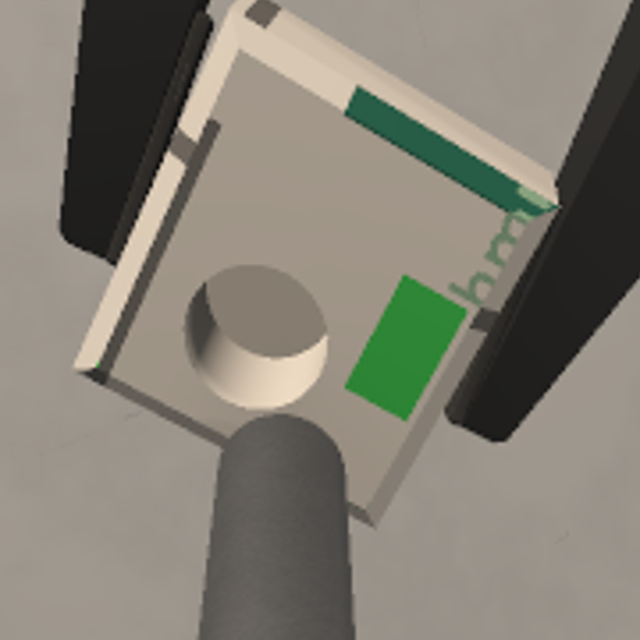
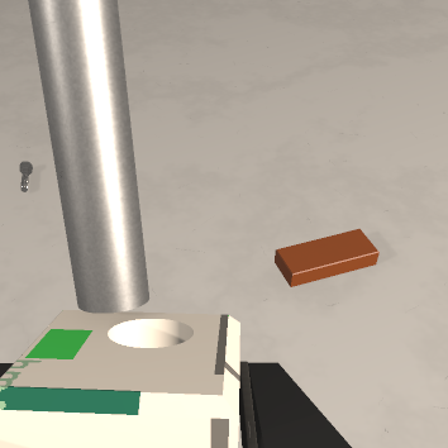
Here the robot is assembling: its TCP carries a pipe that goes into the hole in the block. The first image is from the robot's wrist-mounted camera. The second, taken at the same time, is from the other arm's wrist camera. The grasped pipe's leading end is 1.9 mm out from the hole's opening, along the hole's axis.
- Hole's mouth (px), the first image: [256, 338]
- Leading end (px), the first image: [281, 476]
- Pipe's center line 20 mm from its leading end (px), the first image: [279, 552]
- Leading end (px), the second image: [113, 301]
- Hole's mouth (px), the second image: [151, 332]
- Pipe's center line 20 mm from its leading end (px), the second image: [98, 190]
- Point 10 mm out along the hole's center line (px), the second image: [149, 274]
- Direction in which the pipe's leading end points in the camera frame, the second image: [0.07, 0.90, 0.42]
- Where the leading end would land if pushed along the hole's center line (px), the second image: [114, 310]
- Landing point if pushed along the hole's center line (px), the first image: [283, 469]

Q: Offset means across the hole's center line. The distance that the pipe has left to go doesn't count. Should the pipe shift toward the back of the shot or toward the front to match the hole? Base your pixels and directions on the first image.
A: Toward the front

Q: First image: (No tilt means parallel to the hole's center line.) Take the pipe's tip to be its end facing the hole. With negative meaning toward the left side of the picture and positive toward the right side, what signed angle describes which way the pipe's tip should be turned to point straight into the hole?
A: +5°

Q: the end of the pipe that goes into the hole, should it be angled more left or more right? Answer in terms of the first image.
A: right
